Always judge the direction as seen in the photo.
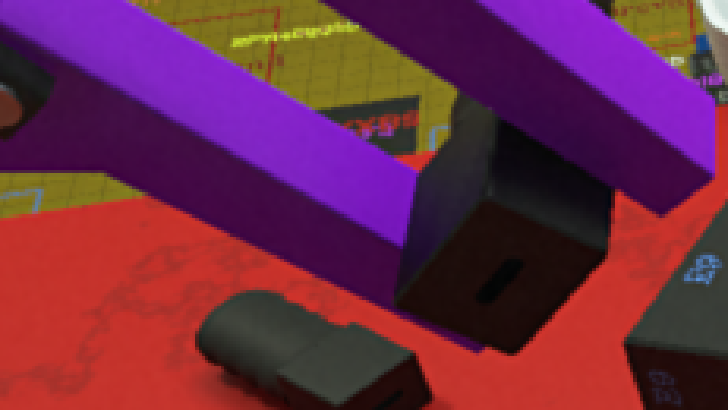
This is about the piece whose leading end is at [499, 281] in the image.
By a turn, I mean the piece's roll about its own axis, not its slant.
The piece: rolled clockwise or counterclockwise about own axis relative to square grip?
counterclockwise

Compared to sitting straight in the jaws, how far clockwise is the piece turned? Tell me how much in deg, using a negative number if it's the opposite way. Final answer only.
-10
